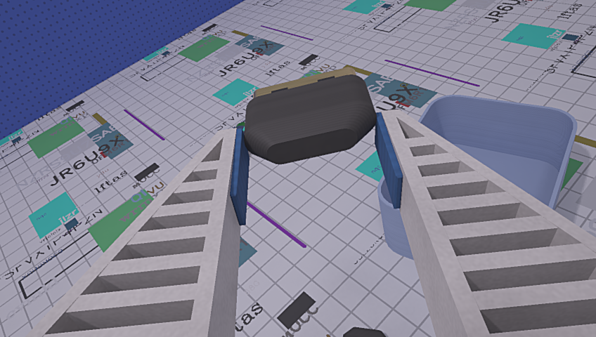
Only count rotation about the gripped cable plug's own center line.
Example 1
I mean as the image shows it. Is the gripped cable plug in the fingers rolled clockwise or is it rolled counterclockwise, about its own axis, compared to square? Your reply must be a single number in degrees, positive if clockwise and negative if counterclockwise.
-7.5
